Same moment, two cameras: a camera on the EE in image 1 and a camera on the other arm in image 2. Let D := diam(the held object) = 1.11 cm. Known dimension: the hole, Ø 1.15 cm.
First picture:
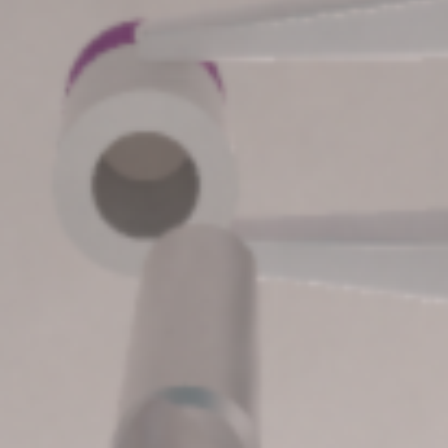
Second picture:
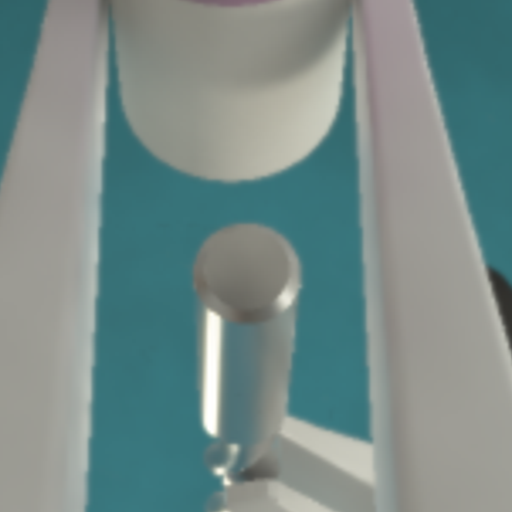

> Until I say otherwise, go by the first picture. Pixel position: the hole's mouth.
[145, 186]
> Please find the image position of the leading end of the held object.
[200, 279]
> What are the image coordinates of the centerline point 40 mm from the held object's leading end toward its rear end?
[187, 434]
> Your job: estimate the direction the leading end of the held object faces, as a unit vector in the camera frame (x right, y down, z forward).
[0.03, -0.46, 0.89]
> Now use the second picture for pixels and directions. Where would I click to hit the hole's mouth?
[230, 83]
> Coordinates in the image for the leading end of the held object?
[246, 268]
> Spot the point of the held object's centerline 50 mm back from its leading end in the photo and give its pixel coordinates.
[243, 415]
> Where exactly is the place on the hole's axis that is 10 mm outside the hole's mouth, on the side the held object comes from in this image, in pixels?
[230, 139]
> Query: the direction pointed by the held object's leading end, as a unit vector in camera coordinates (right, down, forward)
[0.00, -0.53, -0.85]
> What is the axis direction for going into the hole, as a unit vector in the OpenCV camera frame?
[0.00, -0.58, -0.82]
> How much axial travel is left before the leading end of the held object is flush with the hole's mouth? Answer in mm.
28.1 mm
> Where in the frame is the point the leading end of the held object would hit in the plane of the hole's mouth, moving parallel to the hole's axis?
[249, 131]
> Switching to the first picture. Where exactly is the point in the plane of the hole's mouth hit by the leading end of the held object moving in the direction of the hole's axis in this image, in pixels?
[192, 201]
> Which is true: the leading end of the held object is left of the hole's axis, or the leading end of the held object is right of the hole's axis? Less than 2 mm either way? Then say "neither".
Right
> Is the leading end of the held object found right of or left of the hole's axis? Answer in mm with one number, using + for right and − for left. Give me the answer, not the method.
5.0
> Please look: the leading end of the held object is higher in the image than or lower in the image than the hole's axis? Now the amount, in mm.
Lower, 1.6 mm
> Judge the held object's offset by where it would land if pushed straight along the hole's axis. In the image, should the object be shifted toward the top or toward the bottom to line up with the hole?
Toward the top
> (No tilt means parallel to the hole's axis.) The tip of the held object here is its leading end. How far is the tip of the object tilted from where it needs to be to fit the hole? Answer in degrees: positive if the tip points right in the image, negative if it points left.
+3°
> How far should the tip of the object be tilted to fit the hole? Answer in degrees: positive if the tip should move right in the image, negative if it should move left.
-3°
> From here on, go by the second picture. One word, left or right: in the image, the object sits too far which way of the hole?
right
